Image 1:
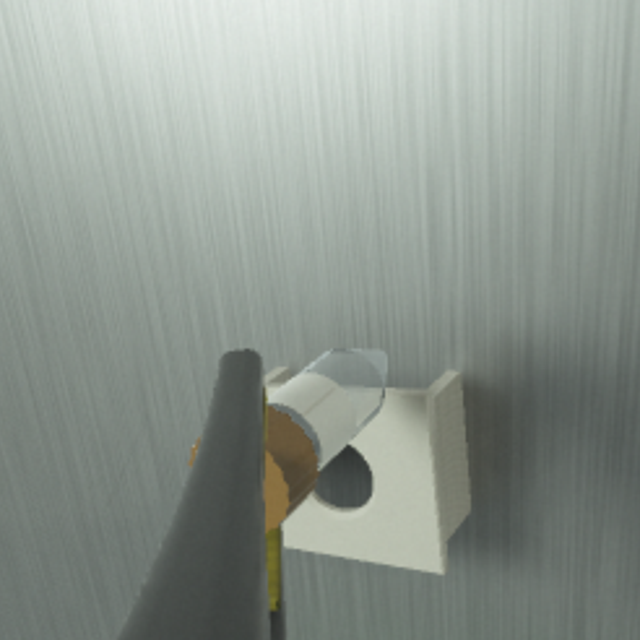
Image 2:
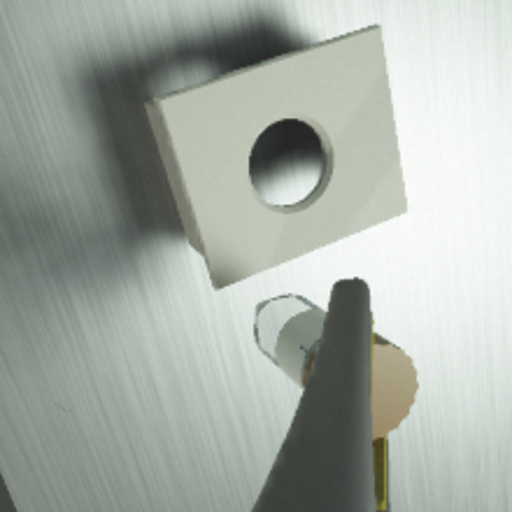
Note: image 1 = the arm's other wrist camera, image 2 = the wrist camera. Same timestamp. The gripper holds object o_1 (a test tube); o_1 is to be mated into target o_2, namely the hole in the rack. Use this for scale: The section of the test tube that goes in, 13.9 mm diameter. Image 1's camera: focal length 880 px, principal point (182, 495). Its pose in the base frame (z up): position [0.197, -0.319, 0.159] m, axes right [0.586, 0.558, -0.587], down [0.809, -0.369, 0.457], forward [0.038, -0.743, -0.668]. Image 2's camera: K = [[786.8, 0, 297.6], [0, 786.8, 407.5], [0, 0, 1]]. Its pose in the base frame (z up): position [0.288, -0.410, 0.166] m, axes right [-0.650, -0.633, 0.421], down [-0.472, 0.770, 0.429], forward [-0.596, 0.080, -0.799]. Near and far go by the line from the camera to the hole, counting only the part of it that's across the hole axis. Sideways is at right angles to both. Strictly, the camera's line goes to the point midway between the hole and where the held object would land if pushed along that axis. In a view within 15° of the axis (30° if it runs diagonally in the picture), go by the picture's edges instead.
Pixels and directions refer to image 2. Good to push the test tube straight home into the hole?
No. Swing the test tube's back end 2.0 deg down in the image, pivoting on its leading end. Move the test tube 0.72 cm right and 2.87 cm up in the image. Then slide it straight in.
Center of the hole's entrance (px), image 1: (332, 477)
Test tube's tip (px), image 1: (379, 358)
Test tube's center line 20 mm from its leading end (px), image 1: (325, 405)
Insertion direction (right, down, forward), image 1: [0.59, -0.46, 0.67]
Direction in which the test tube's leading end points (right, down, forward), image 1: [0.59, -0.49, 0.65]
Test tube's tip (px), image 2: (262, 309)
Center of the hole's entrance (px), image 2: (290, 164)
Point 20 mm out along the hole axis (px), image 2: (337, 185)
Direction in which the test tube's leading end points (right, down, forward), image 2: [-0.42, -0.40, 0.82]
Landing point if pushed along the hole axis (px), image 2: (260, 307)
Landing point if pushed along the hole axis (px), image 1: (381, 356)
